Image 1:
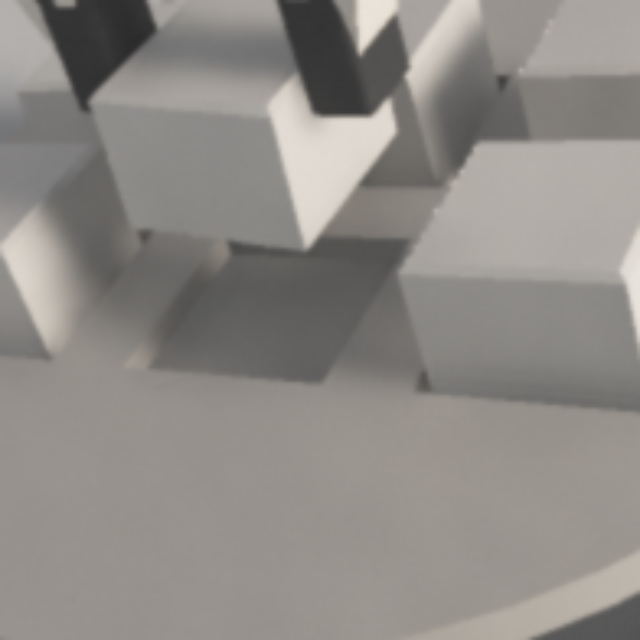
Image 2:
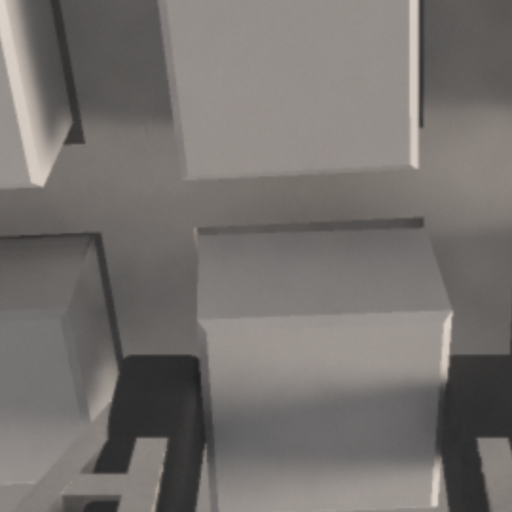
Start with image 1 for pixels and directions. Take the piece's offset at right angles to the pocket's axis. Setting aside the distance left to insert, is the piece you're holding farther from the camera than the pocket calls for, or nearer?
Farther

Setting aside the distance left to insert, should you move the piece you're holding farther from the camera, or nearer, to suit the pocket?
Nearer

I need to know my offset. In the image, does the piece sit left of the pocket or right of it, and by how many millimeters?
Right of it, 4.8 mm

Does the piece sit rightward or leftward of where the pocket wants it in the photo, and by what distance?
Rightward, 4.8 mm

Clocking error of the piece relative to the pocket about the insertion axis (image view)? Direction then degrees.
CW 3 deg

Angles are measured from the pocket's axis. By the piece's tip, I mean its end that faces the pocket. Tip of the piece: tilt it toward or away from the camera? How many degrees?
Toward, 3°

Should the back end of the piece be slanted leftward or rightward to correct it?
It should be slanted leftward.

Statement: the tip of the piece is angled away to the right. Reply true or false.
false

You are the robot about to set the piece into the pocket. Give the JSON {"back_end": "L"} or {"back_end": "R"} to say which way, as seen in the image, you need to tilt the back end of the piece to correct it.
{"back_end": "L"}
